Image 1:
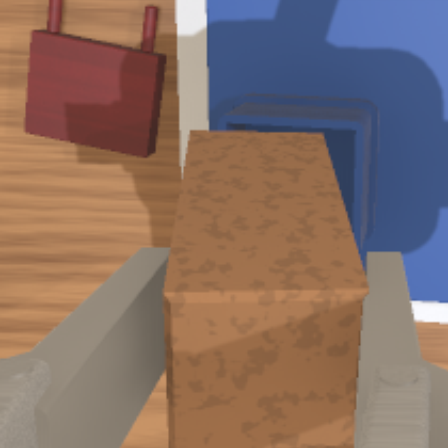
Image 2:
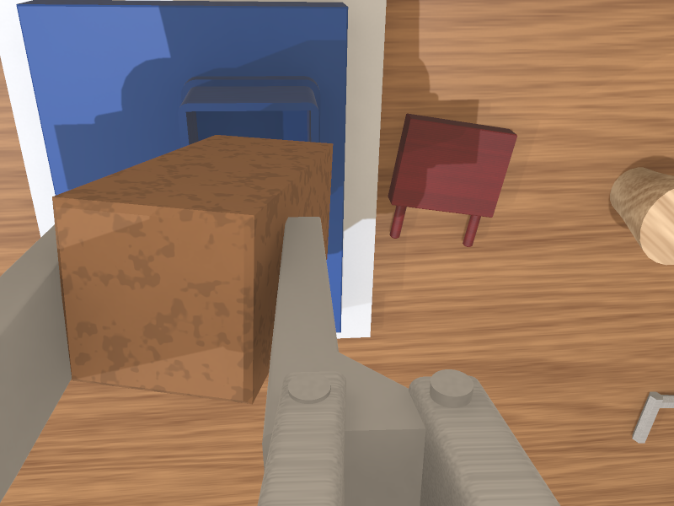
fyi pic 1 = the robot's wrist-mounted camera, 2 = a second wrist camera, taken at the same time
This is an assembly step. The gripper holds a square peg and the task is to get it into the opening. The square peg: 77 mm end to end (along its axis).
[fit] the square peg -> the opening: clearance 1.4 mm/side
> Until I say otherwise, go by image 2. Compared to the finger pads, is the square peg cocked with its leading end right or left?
Right
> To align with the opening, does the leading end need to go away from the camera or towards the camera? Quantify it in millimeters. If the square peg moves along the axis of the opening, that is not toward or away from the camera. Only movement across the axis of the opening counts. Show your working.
Image 2: leading end at (273, 196), opening at (251, 170)
Image 1: leading end at (256, 189), opening at (290, 189)
Let g be the gap along the axis, d the offset away from image 2's camera, and s the offset to the right in image 2
s ≈ 6.3 mm
In image 2 it looks 6.5 mm out along the axis: 0.33 g + 0.94 d - 0.05 s = 6.5
In image 1 it looks 5.0 mm out along the axis: 0.31 g - 0.82 d + 0.47 s = 5.0
Solving: g = 13.4 mm, d = 2.6 mm
Answer: 2.6 mm towards
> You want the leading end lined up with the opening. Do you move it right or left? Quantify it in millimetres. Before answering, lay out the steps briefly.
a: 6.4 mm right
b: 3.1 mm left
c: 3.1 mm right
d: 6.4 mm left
Leading end at (273, 196), opening at (251, 170)
Gap along the axis ≈ 13.4 mm
Pushed straight in, it lands at (273, 179)
Its miss has a component of 22.0 px right
Scale that way ≈ 3.46 px/mm
Offset = 22.0 / 3.46 = 6.4 mm
Answer: d
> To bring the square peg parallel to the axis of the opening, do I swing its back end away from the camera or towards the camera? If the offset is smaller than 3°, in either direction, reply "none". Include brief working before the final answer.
Leading end at (273, 196)
50 mm back along its center line: (211, 253)
If it were straight, that would be at (274, 288)
The difference has a component of 28.4 px towards the camera
At about 4.44 px/mm, that's 28.4 / 4.44 = 6.4 mm
Its back end leans asin(6.4 / 50) = 7° that way, so its leading end points away from the camera
Answer: Away
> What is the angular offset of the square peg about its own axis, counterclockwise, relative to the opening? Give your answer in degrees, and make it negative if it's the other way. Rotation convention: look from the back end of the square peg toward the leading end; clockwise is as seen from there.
-2
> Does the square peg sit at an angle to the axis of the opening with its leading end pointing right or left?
Right
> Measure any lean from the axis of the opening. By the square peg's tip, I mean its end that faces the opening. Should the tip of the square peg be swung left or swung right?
It should be swung left.
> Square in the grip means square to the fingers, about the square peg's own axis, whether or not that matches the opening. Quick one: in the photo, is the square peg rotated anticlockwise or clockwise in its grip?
It's rotated clockwise in its grip.
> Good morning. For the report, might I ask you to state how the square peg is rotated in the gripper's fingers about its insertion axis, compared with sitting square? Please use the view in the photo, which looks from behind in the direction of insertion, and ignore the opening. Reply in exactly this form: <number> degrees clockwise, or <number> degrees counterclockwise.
4 degrees clockwise
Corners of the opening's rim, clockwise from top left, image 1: (226, 122), (355, 129), (351, 253), (228, 246)
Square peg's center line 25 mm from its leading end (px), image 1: (258, 234)
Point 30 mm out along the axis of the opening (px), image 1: (266, 222)
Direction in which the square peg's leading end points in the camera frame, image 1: [-0.18, -0.41, 0.90]
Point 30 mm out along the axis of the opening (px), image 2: (248, 210)
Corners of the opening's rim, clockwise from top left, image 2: (185, 111), (310, 110), (311, 223), (196, 226)
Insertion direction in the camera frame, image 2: [-0.10, -0.45, 0.89]
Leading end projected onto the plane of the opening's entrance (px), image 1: (267, 177)
